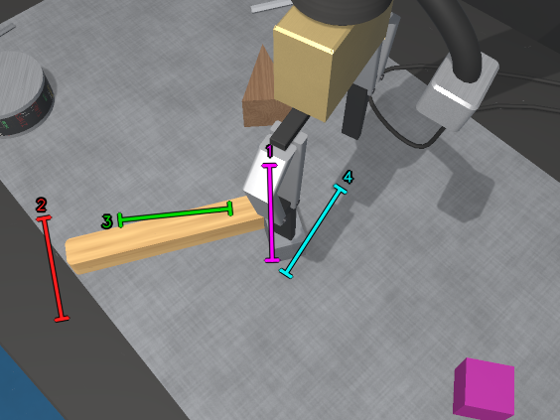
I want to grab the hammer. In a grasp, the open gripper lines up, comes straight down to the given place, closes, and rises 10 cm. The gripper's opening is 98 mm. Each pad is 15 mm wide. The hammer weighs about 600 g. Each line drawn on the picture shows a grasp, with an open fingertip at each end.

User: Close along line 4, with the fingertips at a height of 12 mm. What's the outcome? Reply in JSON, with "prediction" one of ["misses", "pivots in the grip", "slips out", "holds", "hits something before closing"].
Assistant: {"prediction": "slips out"}
